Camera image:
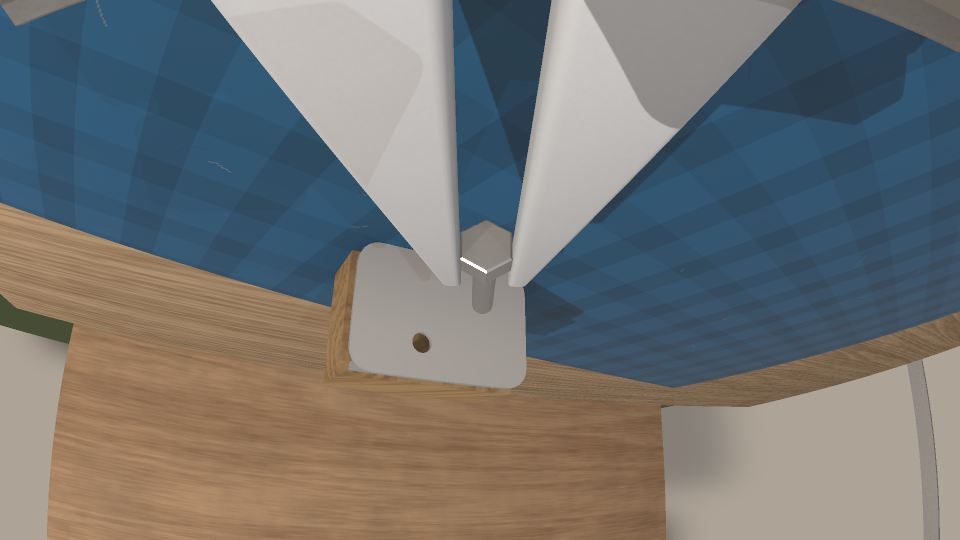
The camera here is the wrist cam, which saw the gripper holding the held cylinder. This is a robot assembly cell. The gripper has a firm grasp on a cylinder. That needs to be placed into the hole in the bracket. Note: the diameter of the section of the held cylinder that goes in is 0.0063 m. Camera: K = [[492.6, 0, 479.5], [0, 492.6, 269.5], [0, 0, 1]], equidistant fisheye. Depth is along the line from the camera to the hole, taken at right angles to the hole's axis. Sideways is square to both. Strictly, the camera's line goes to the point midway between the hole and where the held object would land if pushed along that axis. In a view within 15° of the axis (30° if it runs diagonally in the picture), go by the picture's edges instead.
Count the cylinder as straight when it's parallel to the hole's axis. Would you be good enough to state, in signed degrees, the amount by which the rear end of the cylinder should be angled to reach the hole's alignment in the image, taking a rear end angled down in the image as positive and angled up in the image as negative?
+16°

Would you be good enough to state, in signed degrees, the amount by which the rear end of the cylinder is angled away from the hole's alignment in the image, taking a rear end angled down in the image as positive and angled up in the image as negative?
-16°

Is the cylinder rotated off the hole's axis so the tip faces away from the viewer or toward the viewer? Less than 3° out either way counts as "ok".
Away

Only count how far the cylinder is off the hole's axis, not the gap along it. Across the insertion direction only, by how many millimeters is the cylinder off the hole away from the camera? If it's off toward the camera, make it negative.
+1.1 mm

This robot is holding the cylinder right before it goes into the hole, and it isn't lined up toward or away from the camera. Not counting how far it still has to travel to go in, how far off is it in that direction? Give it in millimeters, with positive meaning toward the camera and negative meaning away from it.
-1.1 mm
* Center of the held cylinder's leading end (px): [482, 304]
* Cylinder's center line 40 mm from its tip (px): [486, 244]
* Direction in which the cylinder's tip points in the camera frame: [-0.02, 0.41, 0.91]
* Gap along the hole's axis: 46.3 mm
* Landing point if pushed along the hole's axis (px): [423, 339]
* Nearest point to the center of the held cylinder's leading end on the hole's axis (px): [481, 308]
